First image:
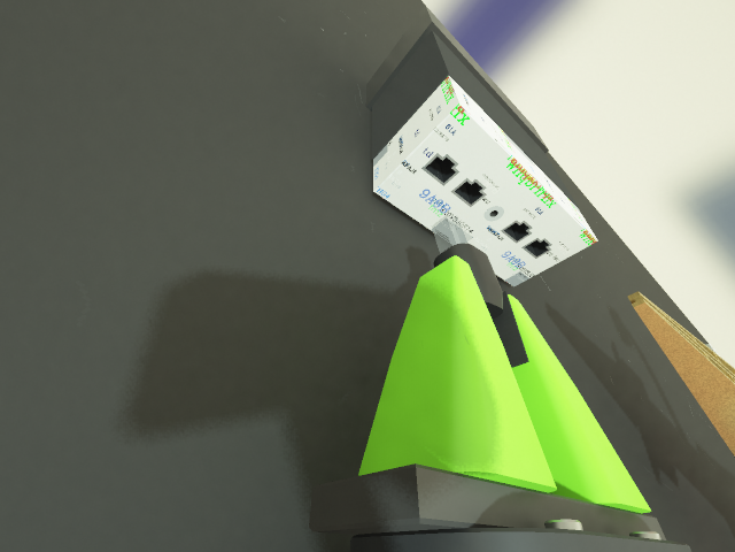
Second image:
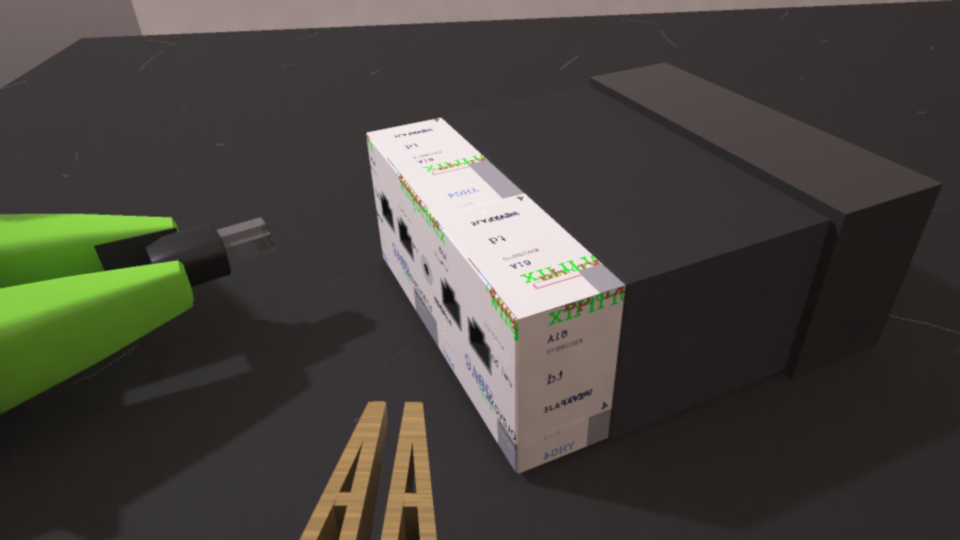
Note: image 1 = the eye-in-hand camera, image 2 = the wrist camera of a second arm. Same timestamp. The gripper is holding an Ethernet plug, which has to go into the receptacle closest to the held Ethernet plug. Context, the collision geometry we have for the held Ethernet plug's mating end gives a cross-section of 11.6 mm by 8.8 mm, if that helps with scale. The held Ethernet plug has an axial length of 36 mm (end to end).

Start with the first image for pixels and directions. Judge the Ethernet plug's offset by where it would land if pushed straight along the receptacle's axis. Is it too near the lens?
Yes
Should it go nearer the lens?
No
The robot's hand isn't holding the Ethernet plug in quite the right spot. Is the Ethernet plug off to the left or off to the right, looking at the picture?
It's off to the left.
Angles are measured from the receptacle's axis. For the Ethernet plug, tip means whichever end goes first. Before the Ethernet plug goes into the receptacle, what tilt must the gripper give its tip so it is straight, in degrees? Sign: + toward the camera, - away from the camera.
-7°
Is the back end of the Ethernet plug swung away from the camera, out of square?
Yes
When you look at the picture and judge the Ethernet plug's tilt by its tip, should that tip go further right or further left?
The tip should go further right.
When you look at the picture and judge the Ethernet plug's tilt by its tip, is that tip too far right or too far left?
The tip is too far left.
